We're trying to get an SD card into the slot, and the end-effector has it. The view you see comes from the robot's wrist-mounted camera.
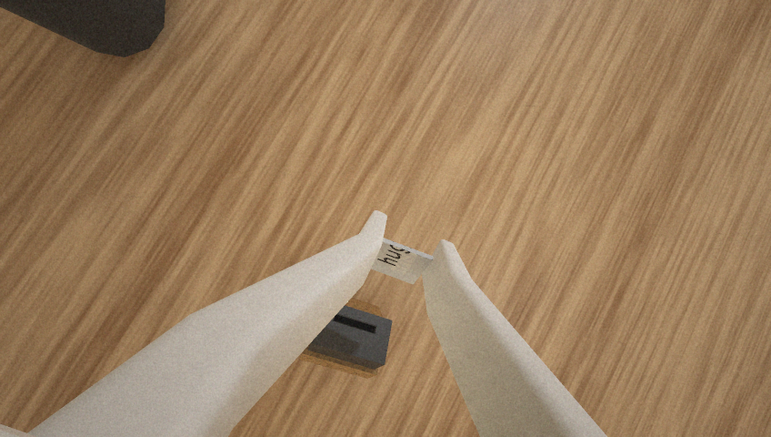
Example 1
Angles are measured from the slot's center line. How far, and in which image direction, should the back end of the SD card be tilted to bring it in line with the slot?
8° to the right

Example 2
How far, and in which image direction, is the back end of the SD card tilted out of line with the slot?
8° to the left

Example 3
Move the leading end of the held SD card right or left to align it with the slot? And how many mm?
Left, 7.9 mm

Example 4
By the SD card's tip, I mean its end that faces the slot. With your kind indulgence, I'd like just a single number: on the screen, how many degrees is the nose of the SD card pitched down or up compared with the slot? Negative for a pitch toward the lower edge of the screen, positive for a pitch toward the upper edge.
+4°

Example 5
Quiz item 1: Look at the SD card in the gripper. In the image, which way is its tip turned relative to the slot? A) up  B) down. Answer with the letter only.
A

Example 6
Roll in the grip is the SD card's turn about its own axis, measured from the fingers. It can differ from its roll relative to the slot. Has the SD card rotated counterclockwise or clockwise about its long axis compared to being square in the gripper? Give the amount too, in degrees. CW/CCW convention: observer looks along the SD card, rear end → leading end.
0 degrees

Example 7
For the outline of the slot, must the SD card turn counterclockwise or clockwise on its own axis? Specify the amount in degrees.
Counterclockwise, 5 degrees

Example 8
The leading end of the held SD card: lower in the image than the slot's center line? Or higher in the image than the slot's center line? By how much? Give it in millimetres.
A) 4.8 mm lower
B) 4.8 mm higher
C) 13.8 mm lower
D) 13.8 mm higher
D

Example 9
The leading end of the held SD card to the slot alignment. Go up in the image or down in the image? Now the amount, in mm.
Down, 13.8 mm

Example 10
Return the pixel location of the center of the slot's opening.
[355, 323]

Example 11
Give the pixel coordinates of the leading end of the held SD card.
[391, 274]

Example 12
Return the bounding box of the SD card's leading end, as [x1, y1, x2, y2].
[368, 264, 413, 284]

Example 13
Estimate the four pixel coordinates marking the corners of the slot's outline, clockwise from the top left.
[335, 313], [375, 326], [374, 333], [333, 320]

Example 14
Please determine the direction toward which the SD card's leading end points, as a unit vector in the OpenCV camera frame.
[-0.16, 0.52, 0.84]

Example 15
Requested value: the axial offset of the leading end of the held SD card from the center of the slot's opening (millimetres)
45.1 mm

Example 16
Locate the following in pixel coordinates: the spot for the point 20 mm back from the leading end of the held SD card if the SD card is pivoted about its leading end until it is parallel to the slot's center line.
[405, 257]

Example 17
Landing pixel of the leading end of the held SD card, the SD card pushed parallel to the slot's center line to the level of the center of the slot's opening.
[368, 302]
